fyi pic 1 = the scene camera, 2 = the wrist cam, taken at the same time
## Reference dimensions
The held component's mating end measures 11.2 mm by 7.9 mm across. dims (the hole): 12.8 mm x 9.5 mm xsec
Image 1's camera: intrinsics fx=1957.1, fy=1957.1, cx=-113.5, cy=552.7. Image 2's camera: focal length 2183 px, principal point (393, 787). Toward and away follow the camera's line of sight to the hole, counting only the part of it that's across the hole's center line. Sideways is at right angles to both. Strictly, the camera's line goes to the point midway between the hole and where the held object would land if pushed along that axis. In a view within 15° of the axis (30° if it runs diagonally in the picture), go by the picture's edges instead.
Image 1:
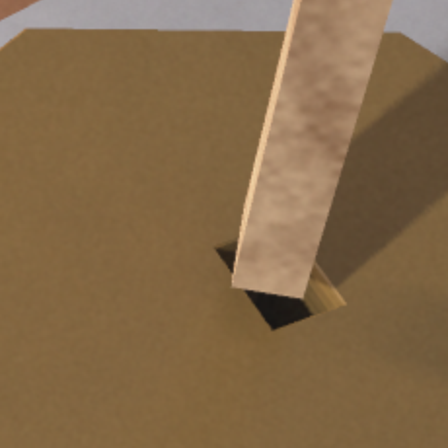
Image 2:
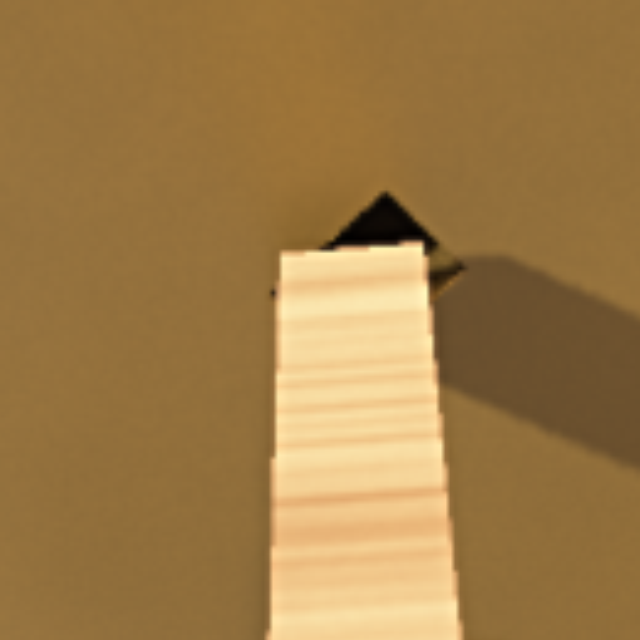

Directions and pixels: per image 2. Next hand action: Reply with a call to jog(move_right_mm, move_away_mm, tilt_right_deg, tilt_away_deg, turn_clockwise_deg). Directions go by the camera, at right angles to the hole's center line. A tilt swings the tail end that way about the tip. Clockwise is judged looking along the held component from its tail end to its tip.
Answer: jog(1.1, 1.9, 4, 4, -38)
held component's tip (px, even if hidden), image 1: (272, 254)
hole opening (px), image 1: (279, 275)
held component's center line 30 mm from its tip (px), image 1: (321, 72)
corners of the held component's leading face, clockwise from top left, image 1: (246, 212), (309, 223), (298, 297), (234, 286)
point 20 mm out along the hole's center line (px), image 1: (324, 155)
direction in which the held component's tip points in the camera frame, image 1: [0.01, 0.46, 0.89]
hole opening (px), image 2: (367, 283)
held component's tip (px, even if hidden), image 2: (355, 293)
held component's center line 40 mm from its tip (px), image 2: (365, 564)
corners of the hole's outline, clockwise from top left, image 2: (270, 296), (387, 193), (464, 270), (348, 368)
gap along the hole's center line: 4.5 mm
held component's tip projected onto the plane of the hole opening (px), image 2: (350, 265)
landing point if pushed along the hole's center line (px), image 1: (263, 280)
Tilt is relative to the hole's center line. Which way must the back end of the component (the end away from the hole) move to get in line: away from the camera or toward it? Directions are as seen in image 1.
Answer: Away from the camera
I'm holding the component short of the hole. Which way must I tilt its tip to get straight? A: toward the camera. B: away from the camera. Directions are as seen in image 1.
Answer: A
